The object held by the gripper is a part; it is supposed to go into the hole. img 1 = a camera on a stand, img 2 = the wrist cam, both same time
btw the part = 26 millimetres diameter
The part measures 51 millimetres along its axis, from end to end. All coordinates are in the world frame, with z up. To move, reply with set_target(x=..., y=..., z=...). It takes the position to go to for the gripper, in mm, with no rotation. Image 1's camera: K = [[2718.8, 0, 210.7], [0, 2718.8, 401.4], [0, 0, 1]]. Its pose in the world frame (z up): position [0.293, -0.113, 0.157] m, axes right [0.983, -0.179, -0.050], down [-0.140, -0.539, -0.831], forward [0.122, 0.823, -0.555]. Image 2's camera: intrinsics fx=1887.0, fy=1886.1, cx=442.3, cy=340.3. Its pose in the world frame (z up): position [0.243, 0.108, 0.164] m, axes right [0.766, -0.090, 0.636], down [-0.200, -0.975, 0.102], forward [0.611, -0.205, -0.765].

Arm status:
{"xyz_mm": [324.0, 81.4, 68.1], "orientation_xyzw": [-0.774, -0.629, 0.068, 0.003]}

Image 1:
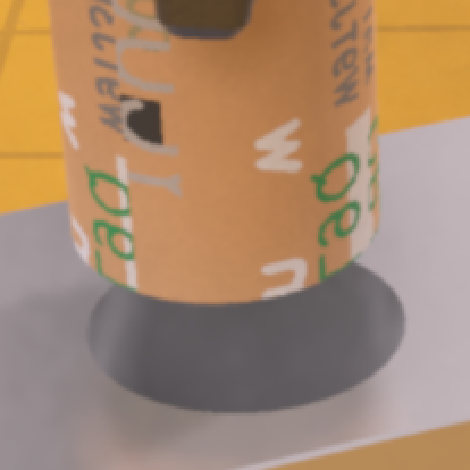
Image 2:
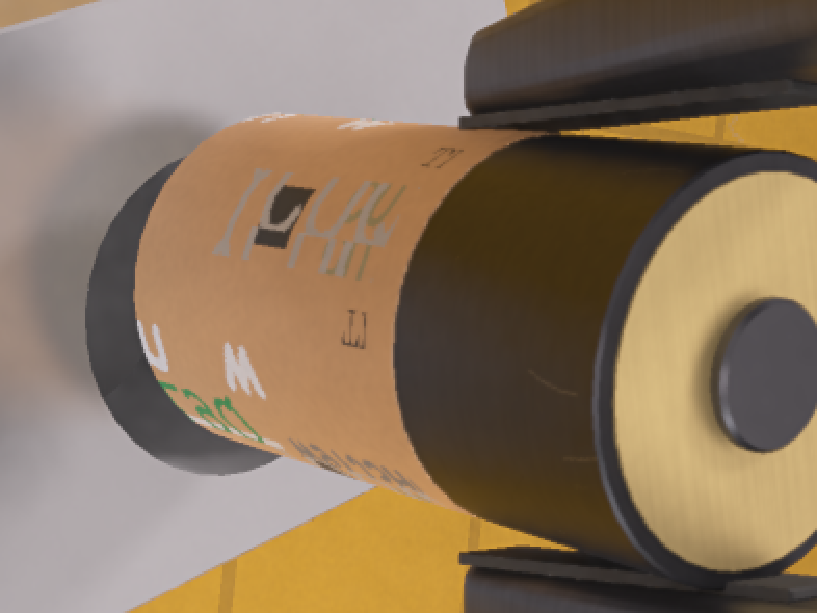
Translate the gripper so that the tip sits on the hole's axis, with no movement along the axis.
set_target(x=324.7, y=77.9, z=68.1)
